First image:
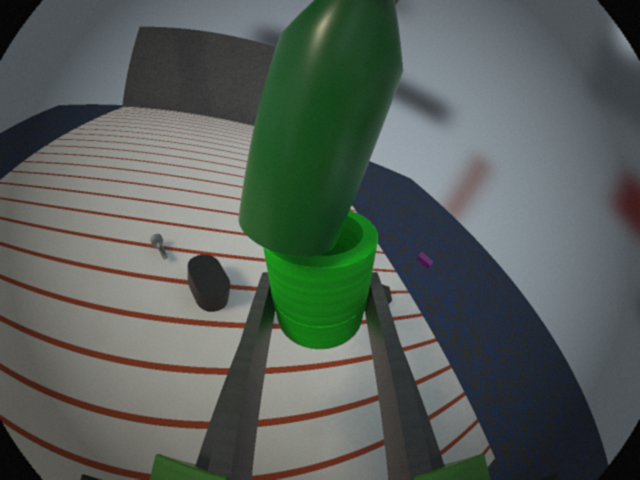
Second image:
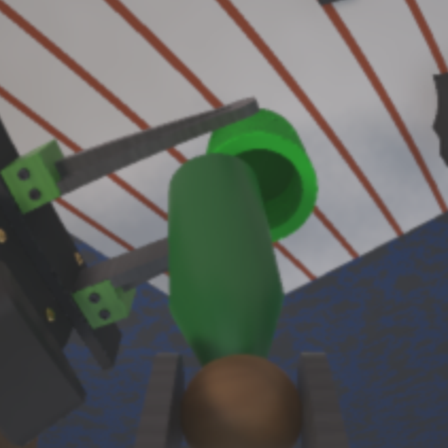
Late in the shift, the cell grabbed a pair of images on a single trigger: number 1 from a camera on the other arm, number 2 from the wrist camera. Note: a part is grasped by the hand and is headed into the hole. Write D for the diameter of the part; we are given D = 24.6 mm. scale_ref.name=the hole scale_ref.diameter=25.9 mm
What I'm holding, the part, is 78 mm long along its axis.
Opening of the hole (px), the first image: (320, 229)
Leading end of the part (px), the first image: (288, 225)
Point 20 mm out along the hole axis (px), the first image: (320, 164)
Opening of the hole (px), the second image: (258, 191)
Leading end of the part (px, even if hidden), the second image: (213, 190)
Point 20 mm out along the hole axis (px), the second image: (261, 219)
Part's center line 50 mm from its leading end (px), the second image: (231, 338)
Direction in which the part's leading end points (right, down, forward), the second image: [-0.12, -0.73, 0.67]
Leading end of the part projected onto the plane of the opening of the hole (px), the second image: (214, 180)
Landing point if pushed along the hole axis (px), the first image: (291, 251)

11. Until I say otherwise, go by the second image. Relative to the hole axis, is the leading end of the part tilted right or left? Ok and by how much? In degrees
Left, 6°

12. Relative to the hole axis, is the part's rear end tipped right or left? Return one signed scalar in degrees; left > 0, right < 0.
-6

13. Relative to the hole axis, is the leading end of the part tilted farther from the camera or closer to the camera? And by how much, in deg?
Closer, 16°

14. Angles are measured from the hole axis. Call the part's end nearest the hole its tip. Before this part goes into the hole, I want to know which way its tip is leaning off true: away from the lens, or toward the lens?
Toward the lens

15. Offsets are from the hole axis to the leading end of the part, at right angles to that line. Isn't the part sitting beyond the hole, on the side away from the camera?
No

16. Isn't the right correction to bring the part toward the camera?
No

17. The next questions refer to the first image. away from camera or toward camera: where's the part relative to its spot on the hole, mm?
toward camera, 10 mm

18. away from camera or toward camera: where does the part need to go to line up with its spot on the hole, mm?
away from camera, 10 mm
